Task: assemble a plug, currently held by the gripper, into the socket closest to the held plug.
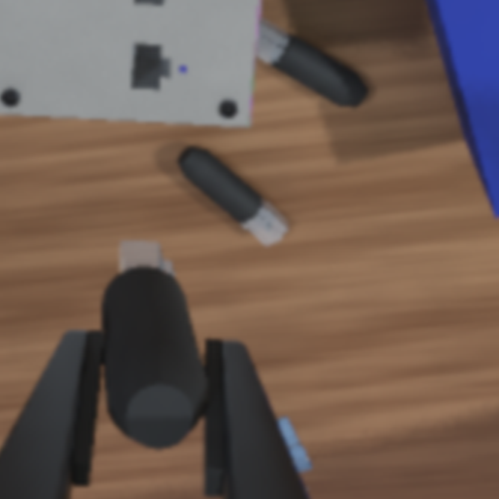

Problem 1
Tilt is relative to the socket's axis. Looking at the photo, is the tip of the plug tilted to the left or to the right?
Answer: To the left.
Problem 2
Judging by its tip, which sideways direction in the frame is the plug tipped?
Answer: Left
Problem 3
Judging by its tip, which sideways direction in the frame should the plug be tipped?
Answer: Right
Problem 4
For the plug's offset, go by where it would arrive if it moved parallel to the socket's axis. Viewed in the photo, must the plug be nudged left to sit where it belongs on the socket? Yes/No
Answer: Yes
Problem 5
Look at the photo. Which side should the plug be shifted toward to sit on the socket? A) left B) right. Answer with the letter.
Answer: A
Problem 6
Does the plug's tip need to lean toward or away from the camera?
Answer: It needs to lean toward the camera.
